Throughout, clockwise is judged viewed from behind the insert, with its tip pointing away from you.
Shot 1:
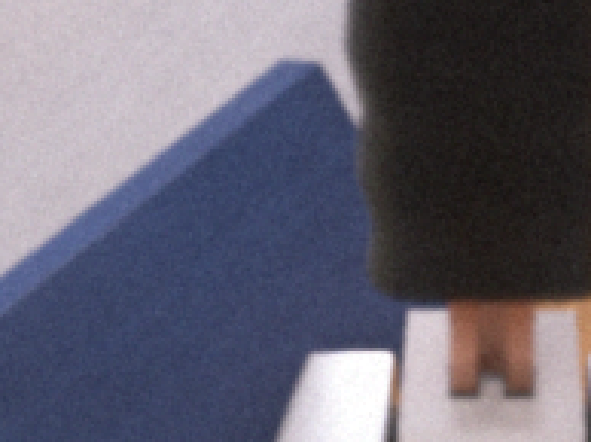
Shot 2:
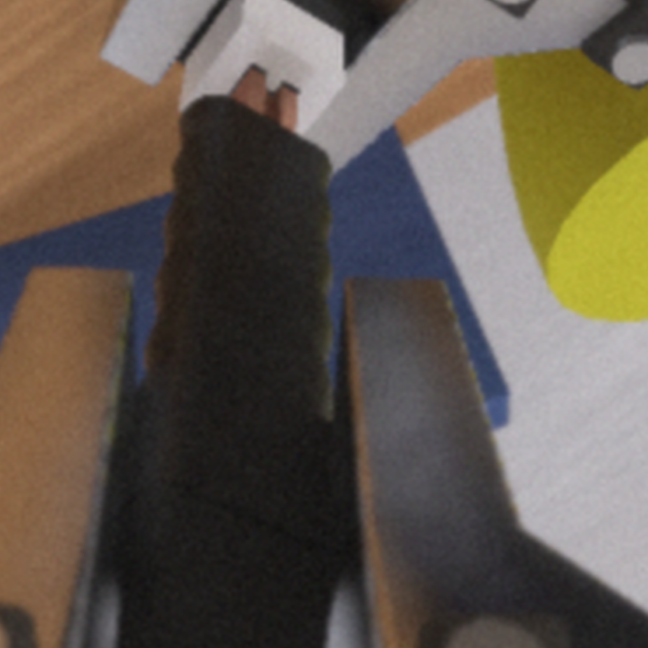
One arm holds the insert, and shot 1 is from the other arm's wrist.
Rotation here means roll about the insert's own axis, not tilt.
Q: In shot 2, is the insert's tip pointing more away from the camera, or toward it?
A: away
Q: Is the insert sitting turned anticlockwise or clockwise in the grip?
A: clockwise
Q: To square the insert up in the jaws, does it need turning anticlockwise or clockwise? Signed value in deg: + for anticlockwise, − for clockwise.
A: 31
